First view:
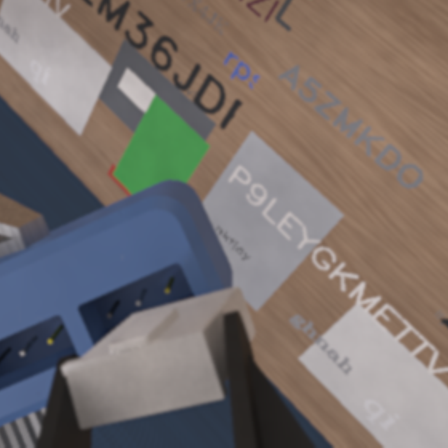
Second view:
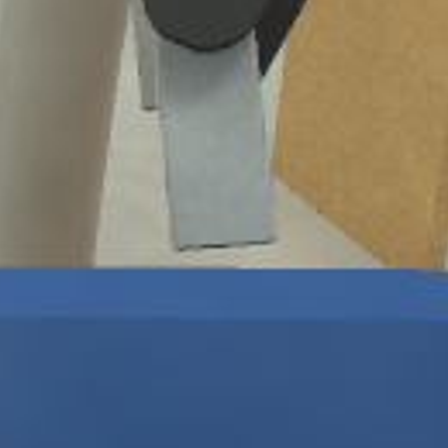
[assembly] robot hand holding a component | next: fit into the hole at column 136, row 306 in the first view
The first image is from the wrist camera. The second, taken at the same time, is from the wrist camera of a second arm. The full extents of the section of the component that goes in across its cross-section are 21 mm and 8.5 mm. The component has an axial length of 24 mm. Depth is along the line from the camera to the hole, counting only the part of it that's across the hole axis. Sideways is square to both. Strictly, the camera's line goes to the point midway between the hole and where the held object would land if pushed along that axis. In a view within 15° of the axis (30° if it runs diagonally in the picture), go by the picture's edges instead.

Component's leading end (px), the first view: (192, 324)
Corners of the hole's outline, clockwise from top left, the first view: (76, 306), (178, 261), (199, 305), (95, 349)
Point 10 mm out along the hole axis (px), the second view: (175, 195)

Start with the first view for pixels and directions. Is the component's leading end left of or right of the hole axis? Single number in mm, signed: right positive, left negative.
+10.2

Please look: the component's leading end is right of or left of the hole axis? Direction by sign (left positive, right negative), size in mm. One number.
-10.2
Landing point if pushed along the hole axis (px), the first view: (195, 309)

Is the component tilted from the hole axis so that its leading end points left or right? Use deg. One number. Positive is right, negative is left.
+11.5

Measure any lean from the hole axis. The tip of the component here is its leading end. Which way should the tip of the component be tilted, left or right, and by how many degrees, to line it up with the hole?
Left, 11.5 degrees
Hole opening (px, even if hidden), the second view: (179, 328)

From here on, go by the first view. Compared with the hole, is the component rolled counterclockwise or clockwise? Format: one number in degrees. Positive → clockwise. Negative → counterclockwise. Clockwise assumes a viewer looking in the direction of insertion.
+5.3

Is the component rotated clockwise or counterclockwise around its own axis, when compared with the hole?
Clockwise
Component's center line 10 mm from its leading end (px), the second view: (207, 117)

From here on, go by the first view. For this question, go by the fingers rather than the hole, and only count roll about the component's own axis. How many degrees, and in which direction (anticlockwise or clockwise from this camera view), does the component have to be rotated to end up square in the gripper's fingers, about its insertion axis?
2.1°, clockwise

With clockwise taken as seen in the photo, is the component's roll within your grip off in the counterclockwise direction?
Yes
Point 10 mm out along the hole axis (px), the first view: (127, 325)
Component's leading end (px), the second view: (220, 235)
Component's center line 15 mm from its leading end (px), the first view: (162, 356)
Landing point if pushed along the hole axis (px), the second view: (224, 334)
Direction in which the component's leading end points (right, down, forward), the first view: [0.34, 0.01, 0.94]
